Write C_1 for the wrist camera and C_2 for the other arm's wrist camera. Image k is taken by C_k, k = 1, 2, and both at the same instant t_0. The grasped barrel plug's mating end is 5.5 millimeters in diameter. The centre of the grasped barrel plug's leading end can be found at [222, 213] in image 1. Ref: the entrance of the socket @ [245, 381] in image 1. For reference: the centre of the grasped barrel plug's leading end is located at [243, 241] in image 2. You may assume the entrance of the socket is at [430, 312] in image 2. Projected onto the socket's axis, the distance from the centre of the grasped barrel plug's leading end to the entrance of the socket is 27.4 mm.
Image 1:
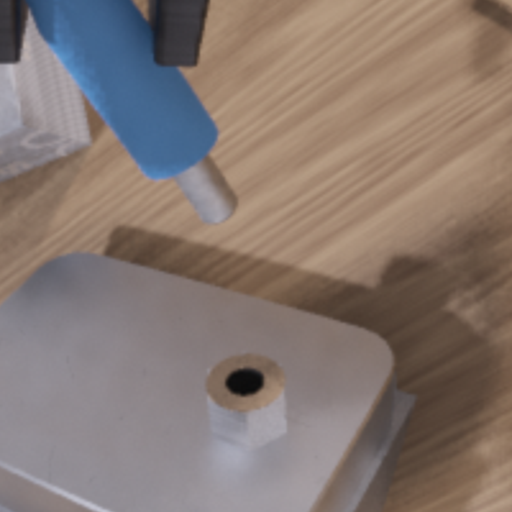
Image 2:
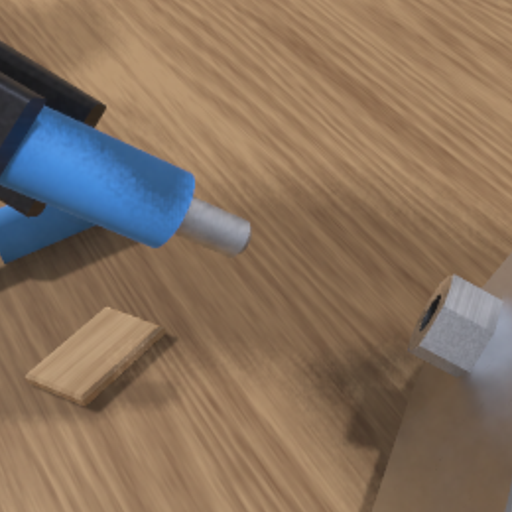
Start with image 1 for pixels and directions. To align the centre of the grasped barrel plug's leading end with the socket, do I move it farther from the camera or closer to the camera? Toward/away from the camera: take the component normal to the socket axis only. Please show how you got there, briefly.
Image 1: leading end at [222, 213], socket at [245, 381]
Image 2: leading end at [243, 241], socket at [430, 312]
Let g be the gap along the axis, d the offset away from image 1's camera, and s the offset to the right in image 1
s ≈ -0.2 mm
In image 1 it looks 21.8 mm out along the axis: 0.71 g + 0.71 d = 21.8
In image 2 it looks 3.5 mm across the axis (down is positive): 0.98 d - 0.2 s = 3.5
Solving: g = 27.2 mm, d = 3.5 mm
So: Closer
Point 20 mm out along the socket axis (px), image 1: [232, 274]
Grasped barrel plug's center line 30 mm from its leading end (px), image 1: [94, 28]
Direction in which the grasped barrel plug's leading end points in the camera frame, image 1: [0.57, 0.61, 0.55]
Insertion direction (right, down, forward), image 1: [0.23, 0.71, 0.66]
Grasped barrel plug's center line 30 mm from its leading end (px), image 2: [33, 149]
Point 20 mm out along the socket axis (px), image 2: [305, 244]
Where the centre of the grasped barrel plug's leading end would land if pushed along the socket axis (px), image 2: [417, 334]
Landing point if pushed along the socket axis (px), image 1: [242, 365]
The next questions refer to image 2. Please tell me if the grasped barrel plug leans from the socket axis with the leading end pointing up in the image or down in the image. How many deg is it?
Up, 4°
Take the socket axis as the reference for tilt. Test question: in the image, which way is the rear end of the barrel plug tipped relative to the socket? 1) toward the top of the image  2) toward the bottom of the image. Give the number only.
2
